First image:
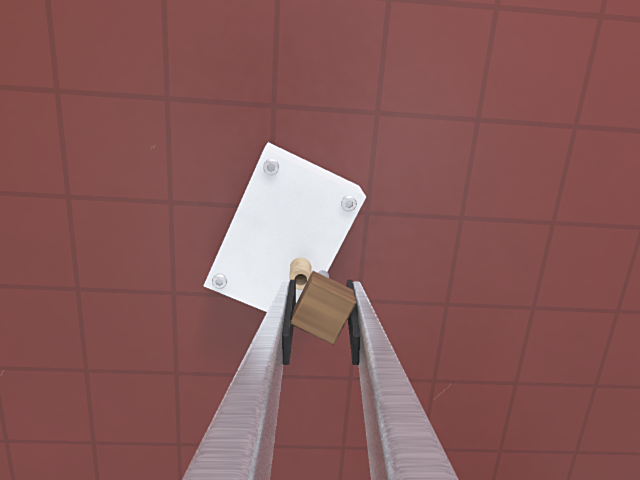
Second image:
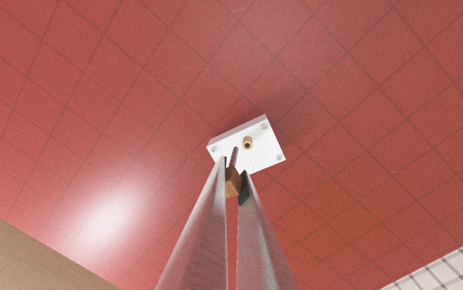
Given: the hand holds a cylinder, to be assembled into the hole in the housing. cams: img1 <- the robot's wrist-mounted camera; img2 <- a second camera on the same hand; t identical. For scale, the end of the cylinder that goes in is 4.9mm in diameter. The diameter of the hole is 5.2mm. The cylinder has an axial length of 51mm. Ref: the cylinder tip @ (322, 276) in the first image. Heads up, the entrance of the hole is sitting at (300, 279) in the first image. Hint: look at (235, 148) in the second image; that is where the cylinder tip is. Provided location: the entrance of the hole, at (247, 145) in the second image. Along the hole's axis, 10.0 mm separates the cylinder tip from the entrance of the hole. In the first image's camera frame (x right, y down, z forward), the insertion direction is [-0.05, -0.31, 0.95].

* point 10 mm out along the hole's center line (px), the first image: (300, 289)
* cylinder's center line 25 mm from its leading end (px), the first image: (322, 291)
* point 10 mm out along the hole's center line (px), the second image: (247, 149)
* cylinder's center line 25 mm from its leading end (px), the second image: (231, 166)
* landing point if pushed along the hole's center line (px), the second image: (236, 144)
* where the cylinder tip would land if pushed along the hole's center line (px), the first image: (321, 266)
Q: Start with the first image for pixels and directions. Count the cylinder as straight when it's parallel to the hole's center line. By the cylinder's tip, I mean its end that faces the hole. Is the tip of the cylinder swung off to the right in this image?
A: Yes.
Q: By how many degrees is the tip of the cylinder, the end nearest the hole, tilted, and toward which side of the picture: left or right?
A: 2° to the right
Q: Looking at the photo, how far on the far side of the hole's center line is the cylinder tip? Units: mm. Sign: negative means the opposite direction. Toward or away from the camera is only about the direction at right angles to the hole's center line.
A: -5
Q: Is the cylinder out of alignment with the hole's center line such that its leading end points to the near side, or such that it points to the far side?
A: far side
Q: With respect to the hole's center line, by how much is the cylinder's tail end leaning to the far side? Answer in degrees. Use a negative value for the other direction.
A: -11
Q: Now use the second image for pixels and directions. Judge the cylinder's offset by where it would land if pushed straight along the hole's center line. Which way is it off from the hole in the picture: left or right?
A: Left
